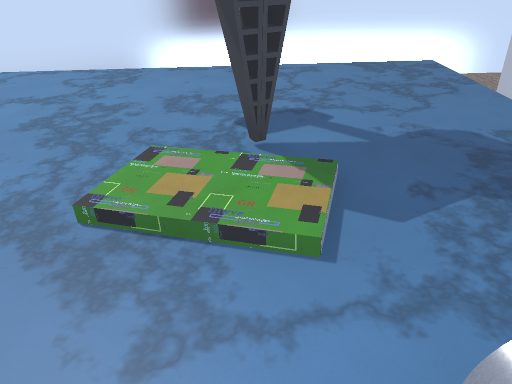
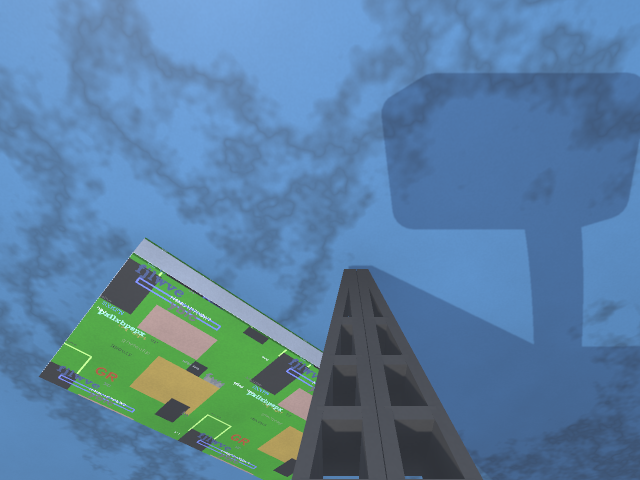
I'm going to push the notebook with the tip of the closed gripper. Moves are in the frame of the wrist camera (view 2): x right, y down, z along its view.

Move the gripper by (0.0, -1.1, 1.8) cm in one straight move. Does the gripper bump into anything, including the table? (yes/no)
yes

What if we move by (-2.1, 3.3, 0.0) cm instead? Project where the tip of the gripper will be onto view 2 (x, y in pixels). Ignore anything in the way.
(298, 370)

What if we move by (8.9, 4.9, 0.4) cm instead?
(594, 411)
